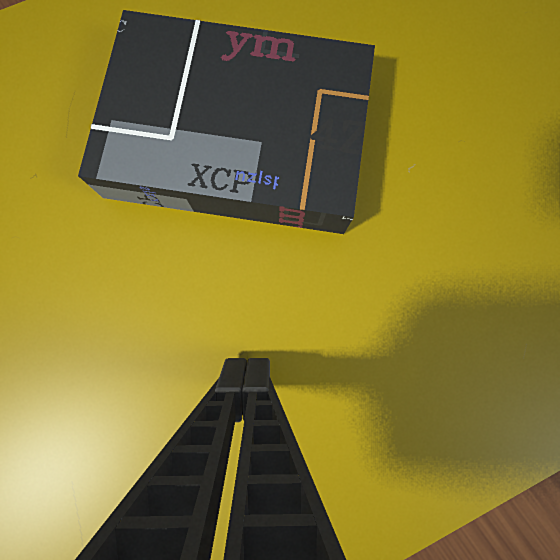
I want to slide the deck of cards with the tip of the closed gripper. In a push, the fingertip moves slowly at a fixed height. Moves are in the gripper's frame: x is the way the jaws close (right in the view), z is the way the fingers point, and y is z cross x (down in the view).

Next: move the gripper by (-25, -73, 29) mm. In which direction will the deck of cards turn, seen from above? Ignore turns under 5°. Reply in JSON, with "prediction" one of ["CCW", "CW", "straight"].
{"prediction": "CW"}
